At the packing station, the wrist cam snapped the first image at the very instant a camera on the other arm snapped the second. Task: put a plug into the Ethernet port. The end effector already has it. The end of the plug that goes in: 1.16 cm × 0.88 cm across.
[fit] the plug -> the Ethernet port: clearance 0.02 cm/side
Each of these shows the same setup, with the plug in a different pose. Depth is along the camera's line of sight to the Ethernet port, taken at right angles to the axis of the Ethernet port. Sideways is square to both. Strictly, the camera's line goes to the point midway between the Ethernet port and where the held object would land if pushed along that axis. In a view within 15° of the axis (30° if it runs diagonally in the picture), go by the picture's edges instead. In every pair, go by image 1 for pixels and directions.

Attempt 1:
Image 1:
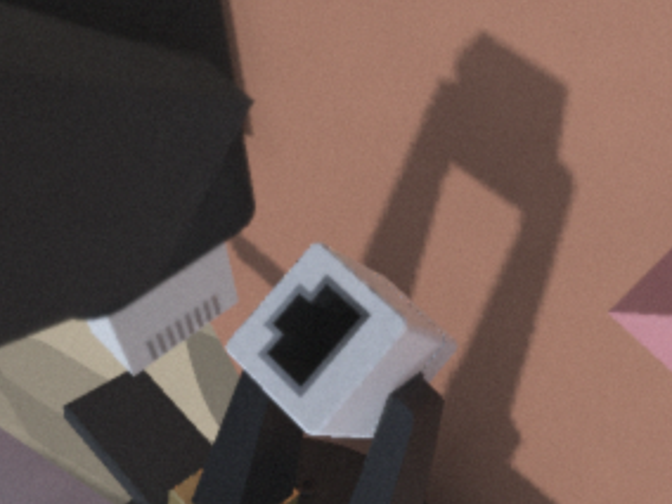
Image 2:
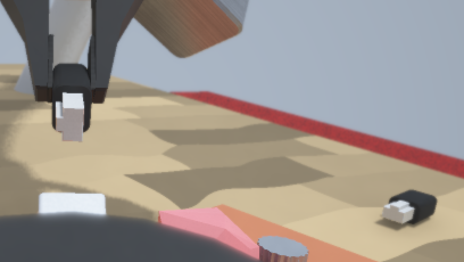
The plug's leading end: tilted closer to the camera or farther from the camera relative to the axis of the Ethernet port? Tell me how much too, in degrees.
Farther, 13 degrees
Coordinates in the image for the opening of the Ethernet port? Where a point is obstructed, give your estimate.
[314, 334]
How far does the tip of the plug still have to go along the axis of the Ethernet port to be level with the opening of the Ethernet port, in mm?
30.2 mm

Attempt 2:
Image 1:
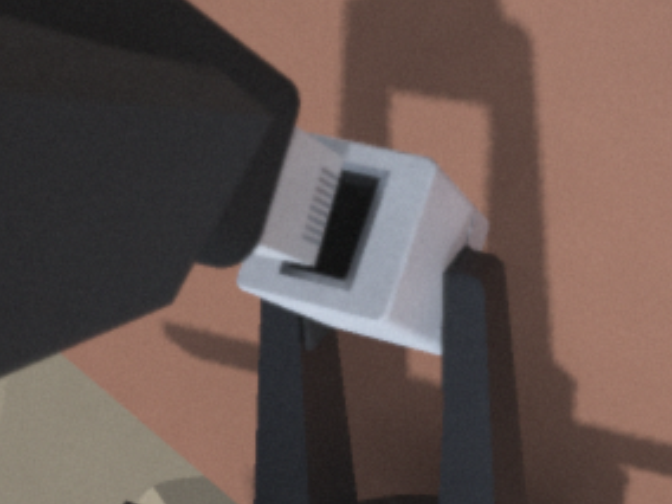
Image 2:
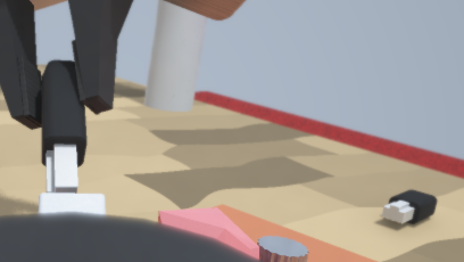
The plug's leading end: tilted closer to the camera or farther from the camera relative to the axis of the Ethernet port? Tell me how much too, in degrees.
0 degrees
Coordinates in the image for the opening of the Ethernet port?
[335, 222]
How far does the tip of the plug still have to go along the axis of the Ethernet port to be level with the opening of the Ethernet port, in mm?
4.6 mm

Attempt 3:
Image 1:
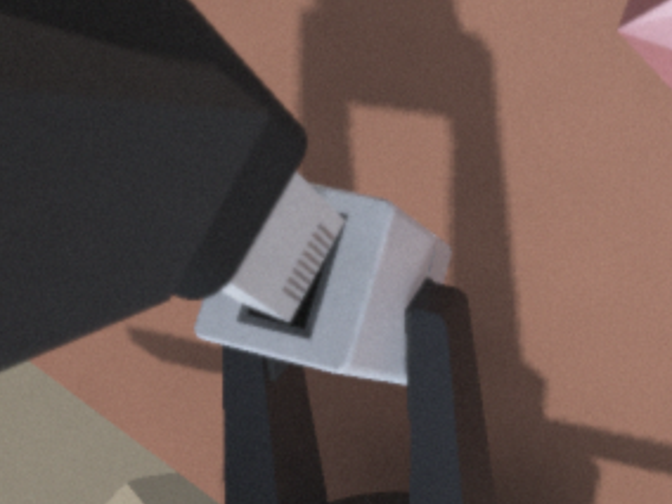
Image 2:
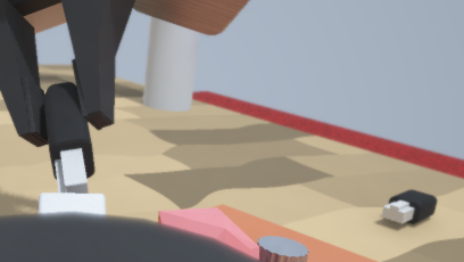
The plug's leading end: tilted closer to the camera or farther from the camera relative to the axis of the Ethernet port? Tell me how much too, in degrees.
Closer, 7 degrees
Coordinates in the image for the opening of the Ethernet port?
[292, 267]
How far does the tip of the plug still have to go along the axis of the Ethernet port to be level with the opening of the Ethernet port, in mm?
4.6 mm
